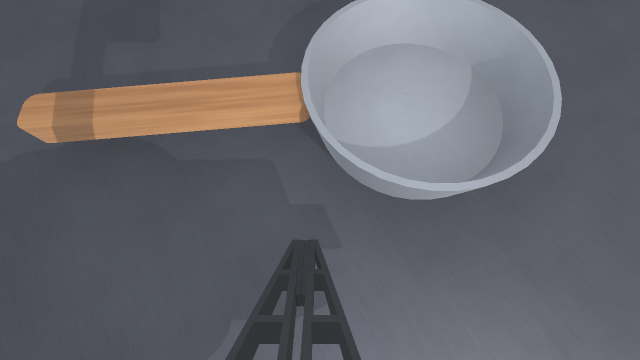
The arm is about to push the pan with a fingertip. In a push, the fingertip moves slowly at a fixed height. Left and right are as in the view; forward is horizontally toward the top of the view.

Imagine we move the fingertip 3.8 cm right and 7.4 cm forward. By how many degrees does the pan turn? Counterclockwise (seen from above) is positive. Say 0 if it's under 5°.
0
